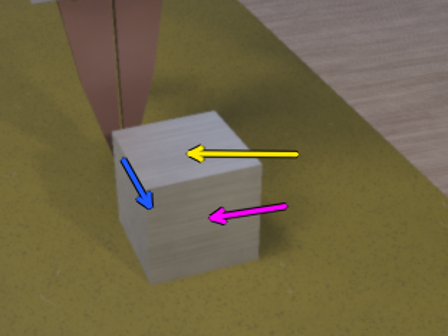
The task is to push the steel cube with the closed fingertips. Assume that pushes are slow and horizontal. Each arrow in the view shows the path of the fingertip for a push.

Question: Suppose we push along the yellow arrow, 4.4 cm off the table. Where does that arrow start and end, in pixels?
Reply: From [296, 154] to [190, 153]

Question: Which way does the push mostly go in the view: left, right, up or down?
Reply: left

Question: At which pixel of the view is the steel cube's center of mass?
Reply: [184, 194]

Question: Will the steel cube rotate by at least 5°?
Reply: Yes.
